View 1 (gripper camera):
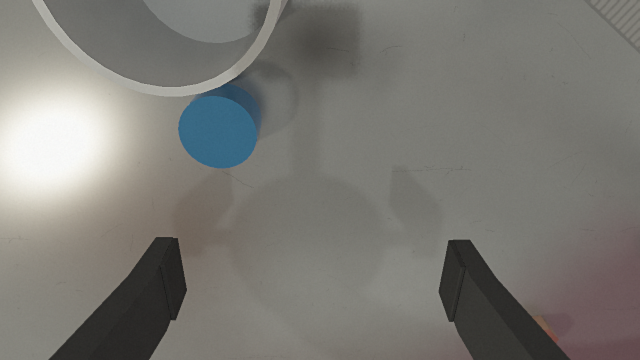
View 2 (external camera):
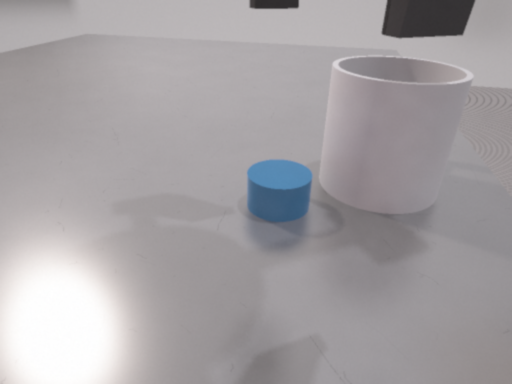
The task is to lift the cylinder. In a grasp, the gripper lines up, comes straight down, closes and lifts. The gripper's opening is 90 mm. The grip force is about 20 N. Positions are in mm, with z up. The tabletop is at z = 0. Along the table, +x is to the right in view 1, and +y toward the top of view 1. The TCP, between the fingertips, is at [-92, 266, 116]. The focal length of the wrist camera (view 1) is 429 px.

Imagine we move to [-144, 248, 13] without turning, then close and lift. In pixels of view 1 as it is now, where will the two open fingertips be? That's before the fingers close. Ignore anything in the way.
[146, 172] and [302, 174]

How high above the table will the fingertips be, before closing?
13 mm

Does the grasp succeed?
No

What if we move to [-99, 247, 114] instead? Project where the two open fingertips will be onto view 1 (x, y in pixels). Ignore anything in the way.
[172, 299] and [414, 301]

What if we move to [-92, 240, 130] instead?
[183, 348] and [443, 349]

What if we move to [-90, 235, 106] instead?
[206, 307] and [431, 309]

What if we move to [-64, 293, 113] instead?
[260, 191] and [538, 193]

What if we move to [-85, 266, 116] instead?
[201, 264] and [460, 266]

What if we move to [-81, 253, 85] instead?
[233, 240] and [445, 242]
